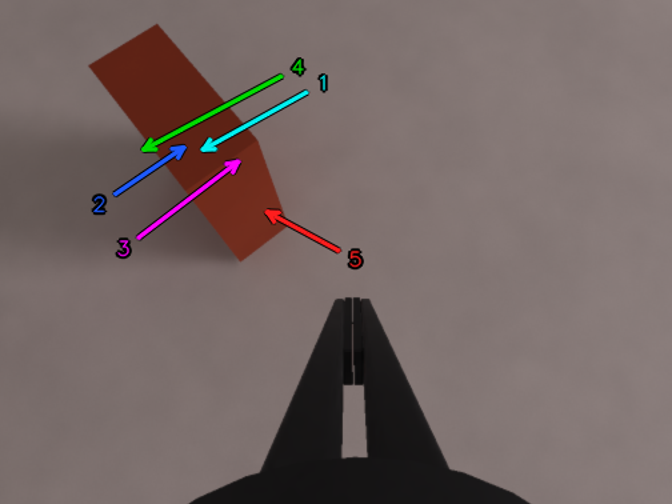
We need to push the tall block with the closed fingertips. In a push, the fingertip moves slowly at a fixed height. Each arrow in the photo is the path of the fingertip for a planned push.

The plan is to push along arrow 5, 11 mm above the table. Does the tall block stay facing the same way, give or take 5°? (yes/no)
yes
